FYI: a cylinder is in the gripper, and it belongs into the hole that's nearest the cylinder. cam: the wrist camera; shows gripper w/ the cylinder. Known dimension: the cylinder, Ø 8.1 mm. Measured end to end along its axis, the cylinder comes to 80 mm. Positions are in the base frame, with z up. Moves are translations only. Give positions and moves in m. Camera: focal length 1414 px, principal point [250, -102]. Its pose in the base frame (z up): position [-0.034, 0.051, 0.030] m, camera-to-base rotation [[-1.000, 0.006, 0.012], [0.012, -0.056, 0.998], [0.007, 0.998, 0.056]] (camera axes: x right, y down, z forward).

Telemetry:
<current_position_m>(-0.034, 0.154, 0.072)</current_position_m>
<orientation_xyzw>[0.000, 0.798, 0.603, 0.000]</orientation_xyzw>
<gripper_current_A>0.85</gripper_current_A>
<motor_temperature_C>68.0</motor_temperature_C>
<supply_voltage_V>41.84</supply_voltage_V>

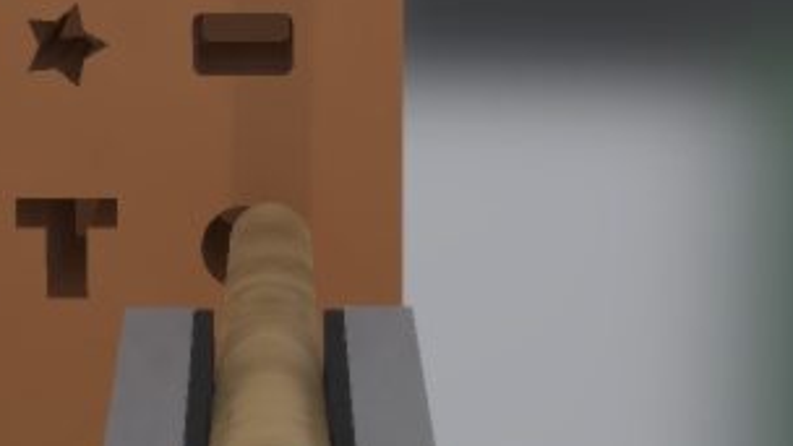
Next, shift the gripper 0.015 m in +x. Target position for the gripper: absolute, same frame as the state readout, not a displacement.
(-0.019, 0.154, 0.072)

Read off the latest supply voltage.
41.84 V
